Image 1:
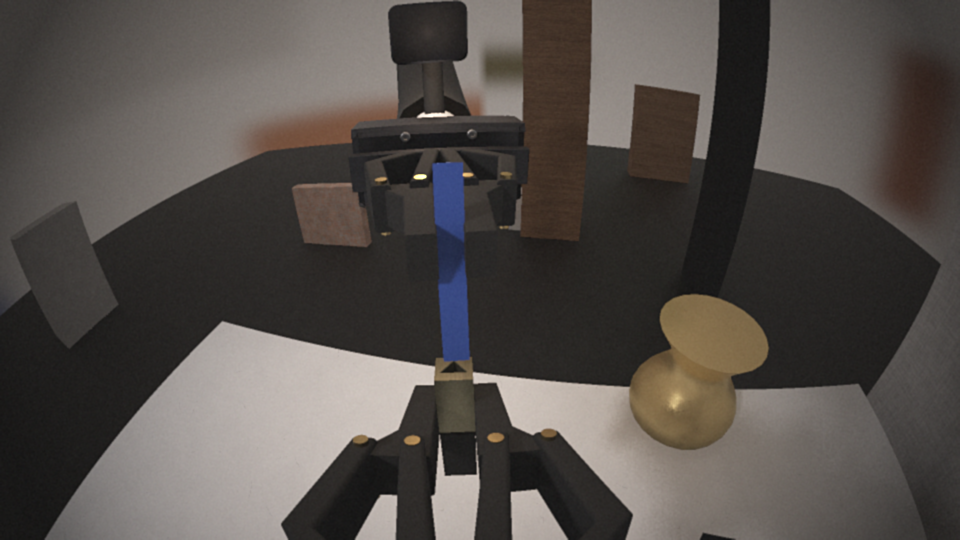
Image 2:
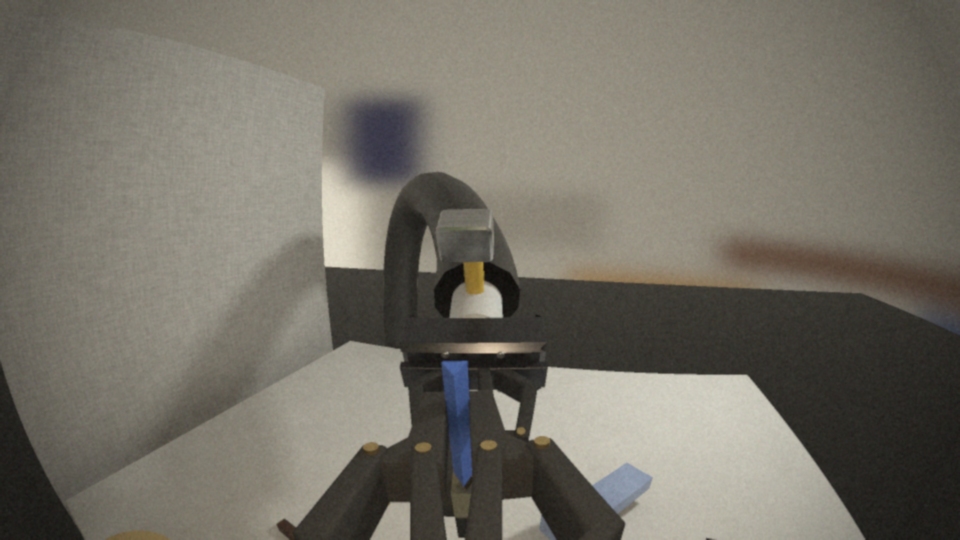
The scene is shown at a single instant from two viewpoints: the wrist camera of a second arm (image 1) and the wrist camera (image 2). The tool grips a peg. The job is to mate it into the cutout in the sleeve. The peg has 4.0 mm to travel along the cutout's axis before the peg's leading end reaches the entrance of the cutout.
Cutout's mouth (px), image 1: (453, 368)
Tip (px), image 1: (456, 357)
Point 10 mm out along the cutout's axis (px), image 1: (452, 343)
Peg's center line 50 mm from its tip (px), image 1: (449, 212)
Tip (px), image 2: (463, 477)
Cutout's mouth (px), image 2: (466, 480)
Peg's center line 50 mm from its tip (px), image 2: (456, 398)
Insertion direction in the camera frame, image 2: [0.02, 0.92, 0.39]
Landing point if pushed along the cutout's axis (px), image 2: (464, 482)
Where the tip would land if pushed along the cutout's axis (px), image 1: (456, 366)

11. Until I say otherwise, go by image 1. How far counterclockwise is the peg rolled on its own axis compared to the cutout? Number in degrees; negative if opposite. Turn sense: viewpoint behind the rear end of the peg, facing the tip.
+3.3

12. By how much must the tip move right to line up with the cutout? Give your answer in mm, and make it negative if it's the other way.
-1.2

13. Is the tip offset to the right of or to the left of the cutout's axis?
Right

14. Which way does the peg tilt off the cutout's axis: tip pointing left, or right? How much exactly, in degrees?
0.0°

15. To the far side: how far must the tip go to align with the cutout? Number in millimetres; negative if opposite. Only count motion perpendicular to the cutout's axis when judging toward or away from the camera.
-0.9

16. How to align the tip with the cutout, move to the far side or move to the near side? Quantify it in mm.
Near side, 0.9 mm

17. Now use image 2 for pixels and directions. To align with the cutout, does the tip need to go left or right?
Right

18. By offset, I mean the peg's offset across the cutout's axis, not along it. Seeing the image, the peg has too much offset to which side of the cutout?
The left
